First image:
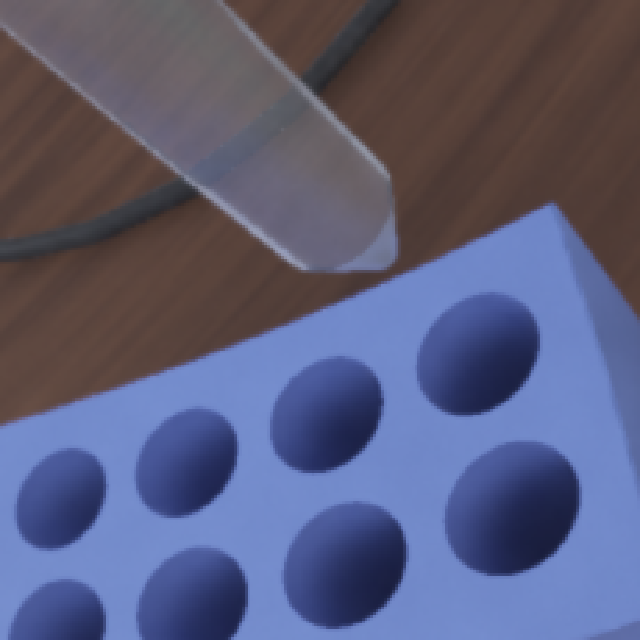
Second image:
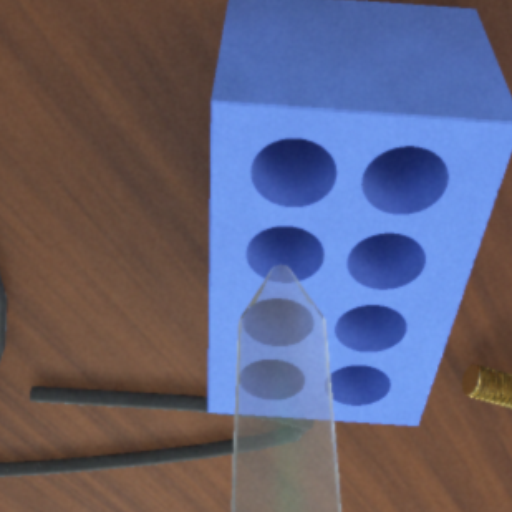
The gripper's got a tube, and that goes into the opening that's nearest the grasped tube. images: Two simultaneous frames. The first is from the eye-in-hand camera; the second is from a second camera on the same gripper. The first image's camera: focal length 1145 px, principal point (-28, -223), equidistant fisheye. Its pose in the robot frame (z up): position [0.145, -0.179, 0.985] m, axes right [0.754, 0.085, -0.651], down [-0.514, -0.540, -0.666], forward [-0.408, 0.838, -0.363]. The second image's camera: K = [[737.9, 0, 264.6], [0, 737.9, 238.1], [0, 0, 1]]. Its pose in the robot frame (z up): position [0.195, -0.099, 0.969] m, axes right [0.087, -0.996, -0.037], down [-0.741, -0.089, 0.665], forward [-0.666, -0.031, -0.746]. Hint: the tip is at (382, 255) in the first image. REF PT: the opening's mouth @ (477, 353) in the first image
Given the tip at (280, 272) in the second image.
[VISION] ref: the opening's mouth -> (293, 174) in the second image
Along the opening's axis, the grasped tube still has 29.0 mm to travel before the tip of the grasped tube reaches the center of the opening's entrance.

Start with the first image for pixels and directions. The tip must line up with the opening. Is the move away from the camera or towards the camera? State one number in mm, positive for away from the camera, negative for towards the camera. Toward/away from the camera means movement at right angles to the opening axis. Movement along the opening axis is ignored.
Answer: -2

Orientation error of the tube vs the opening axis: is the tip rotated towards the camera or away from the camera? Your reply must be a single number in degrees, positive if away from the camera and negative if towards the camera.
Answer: 2

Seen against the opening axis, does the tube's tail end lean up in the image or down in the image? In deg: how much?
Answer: down, 1 deg
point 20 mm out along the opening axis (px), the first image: (417, 298)
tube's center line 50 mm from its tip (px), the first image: (136, 32)
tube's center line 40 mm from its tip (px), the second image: (285, 477)
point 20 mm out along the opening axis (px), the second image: (292, 238)
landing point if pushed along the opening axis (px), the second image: (283, 173)
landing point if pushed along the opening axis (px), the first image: (473, 340)
